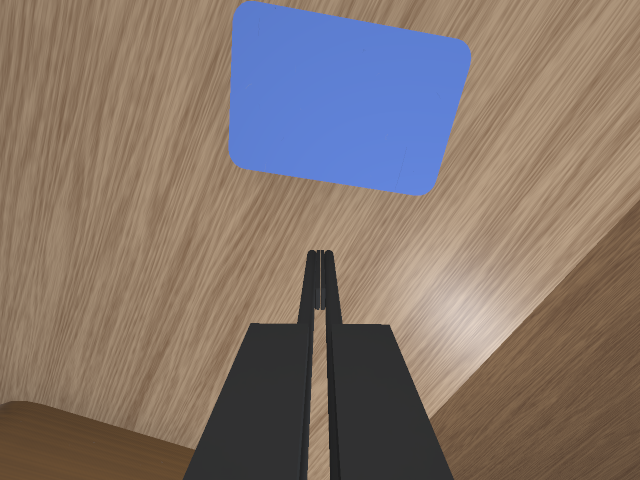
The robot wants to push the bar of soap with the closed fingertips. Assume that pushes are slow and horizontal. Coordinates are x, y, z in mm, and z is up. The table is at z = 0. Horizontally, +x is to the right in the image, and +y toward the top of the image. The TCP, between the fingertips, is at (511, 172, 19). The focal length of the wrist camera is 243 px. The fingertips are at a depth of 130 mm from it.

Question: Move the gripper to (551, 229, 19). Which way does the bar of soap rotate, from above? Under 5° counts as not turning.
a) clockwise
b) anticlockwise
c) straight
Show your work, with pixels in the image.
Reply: The push goes from (320, 257) to (407, 143).
In the image, it goes mostly up.
The center of mass is at (340, 114).
The push's line passes right of the center of mass.
Pushing up, right of the center of mass, turns it counterclockwise.
Answer: b

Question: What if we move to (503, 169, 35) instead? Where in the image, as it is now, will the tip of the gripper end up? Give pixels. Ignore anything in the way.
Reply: (304, 276)

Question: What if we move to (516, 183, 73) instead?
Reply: (334, 292)

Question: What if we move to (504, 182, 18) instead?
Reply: (307, 239)
